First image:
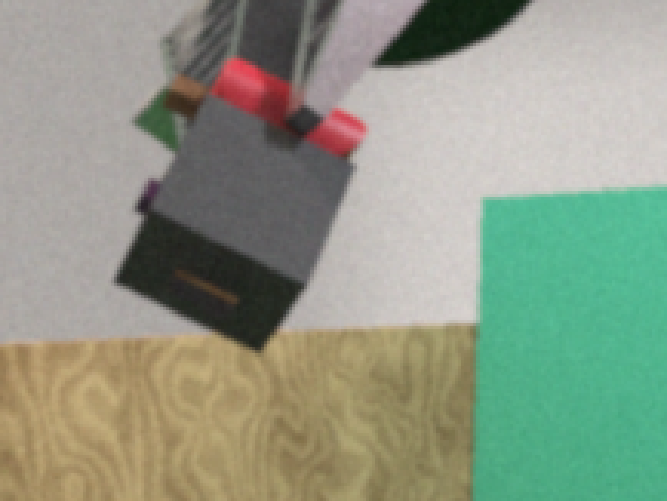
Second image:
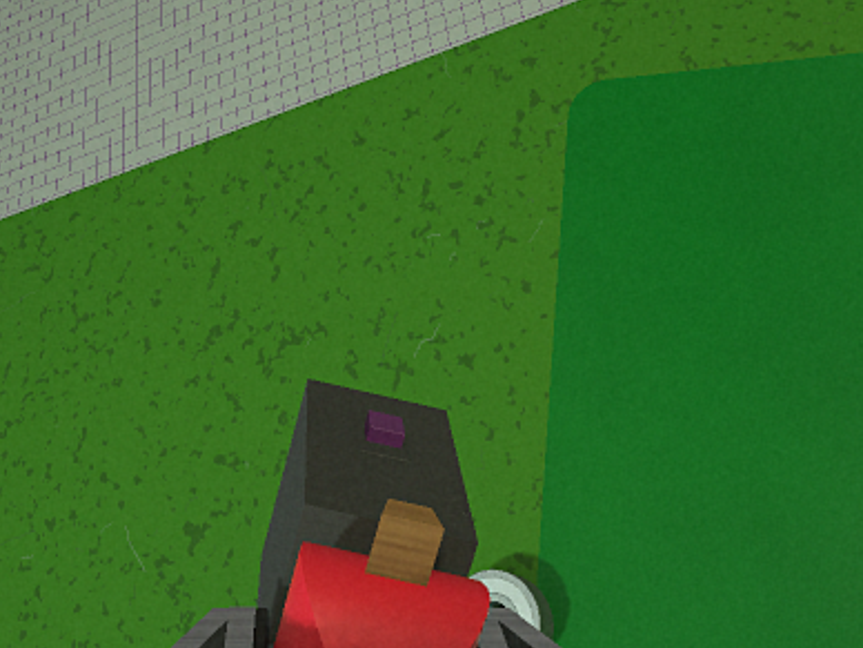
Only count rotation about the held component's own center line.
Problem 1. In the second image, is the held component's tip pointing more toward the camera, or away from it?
Away

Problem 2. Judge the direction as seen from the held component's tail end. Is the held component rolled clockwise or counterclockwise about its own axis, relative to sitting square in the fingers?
Clockwise

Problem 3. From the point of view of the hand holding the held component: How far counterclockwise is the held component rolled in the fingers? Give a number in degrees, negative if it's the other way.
-13
